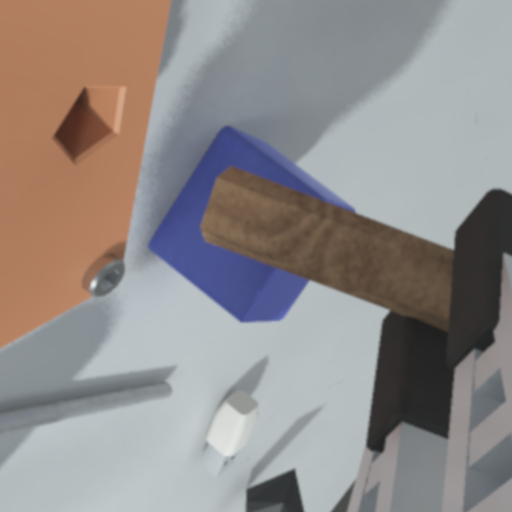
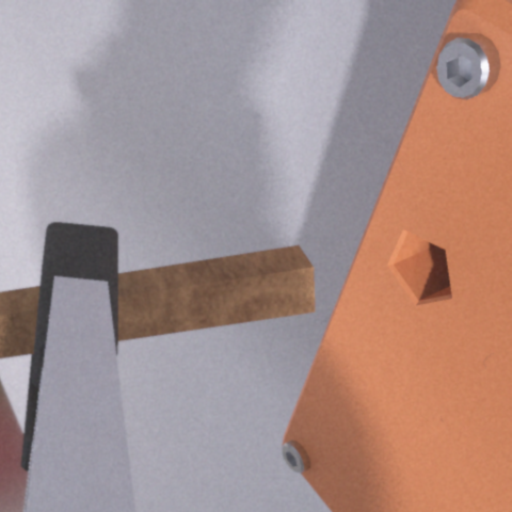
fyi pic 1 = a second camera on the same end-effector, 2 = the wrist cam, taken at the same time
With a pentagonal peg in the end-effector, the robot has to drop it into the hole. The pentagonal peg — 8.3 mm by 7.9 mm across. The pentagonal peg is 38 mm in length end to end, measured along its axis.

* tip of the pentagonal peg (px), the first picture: [215, 203]
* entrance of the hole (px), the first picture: [92, 122]
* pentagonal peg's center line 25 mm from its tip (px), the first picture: [442, 288]
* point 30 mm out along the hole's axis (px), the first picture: [318, 298]
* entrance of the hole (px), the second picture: [419, 269]
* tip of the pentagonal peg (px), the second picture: [304, 282]
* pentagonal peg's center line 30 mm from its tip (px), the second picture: [45, 321]
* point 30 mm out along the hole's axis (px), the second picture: [200, 371]
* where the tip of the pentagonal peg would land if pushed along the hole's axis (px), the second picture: [402, 238]
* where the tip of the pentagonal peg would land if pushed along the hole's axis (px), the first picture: [117, 127]
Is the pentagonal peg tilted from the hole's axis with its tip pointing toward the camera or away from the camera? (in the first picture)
toward
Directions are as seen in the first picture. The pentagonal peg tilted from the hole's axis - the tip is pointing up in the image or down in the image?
down
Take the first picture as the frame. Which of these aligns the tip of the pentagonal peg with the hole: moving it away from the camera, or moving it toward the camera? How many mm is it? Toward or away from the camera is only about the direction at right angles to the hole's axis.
toward, 4 mm
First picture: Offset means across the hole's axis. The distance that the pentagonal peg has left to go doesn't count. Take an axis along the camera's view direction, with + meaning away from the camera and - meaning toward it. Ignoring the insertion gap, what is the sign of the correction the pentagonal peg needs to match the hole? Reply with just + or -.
-
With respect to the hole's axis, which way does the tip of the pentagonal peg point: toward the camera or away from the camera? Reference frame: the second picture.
toward
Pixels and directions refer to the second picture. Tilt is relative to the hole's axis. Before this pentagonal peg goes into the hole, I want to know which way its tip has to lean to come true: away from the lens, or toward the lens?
Away from the lens
